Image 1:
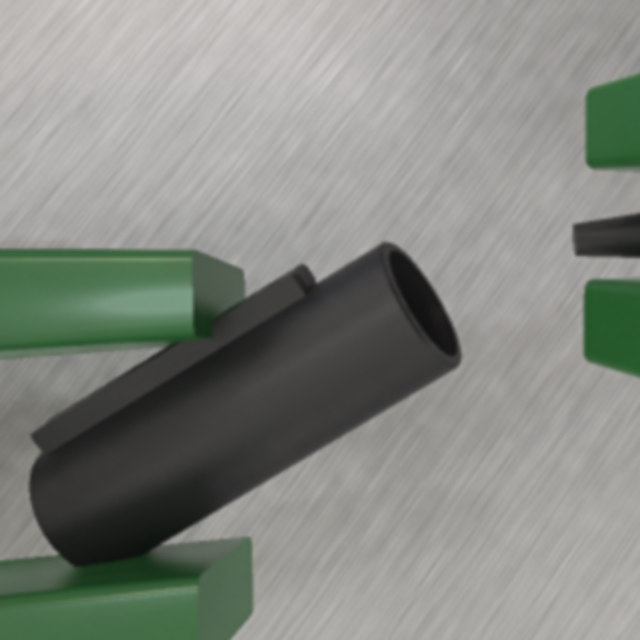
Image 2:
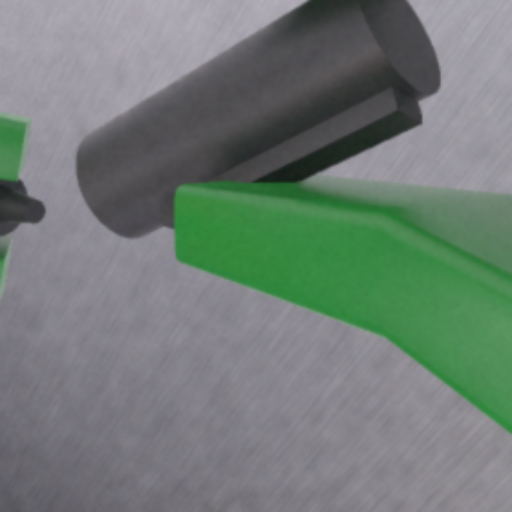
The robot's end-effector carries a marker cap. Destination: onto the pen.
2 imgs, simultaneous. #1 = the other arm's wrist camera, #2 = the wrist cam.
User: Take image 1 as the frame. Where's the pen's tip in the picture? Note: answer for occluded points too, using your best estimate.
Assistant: [574, 240]
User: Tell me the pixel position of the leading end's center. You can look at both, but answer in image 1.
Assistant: [423, 302]
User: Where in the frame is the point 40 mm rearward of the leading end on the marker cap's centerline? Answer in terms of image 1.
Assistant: [94, 502]
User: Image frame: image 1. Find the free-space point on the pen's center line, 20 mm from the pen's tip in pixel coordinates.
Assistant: [367, 254]
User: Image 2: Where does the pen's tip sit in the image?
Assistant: [35, 211]
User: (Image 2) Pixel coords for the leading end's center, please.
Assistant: [117, 183]
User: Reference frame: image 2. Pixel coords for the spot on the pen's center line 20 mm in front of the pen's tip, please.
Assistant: [116, 229]
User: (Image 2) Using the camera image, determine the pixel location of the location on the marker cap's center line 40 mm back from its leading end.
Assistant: [389, 34]
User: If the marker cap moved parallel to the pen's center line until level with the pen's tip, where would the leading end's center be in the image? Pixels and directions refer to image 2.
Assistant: [57, 174]
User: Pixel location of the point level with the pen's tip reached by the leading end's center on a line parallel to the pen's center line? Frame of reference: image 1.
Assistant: [574, 291]
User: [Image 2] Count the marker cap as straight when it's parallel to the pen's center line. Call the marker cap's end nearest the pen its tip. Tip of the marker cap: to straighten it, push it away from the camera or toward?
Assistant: Away
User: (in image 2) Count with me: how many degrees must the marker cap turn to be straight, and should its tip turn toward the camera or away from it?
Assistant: 9 degrees, away from the camera.
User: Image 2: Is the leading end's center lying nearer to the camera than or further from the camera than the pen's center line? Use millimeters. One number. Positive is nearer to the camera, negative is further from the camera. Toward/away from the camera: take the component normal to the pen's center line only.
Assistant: -2
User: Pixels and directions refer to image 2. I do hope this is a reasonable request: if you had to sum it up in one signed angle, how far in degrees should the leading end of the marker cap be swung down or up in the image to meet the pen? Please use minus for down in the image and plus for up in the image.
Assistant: +28°
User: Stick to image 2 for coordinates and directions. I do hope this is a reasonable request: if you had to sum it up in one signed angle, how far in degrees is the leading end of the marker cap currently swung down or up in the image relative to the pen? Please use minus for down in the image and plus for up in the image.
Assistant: -28°
